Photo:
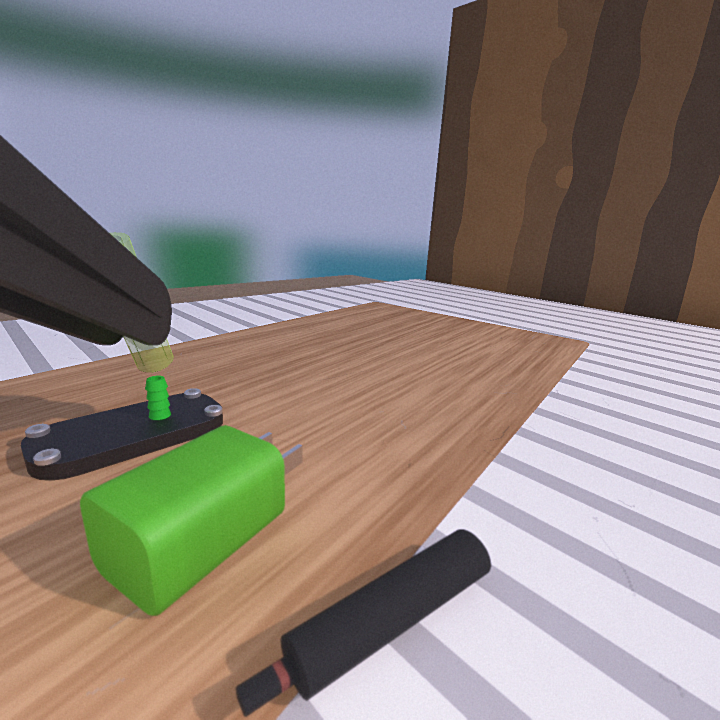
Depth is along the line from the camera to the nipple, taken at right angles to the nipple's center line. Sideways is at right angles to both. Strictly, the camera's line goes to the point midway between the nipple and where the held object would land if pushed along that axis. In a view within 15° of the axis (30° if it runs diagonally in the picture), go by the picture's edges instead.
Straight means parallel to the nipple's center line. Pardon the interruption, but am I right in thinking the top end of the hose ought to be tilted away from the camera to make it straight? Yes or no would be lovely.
Yes
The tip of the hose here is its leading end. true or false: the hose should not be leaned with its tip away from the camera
true
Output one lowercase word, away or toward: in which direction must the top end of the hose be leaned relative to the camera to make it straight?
away
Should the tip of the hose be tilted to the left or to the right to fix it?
The tip should be tilted to the left.
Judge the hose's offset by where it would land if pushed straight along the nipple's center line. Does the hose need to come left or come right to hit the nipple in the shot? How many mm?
Left, 1 mm
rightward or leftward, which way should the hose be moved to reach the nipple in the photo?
leftward
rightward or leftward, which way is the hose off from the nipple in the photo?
rightward
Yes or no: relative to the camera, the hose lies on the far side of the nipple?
No
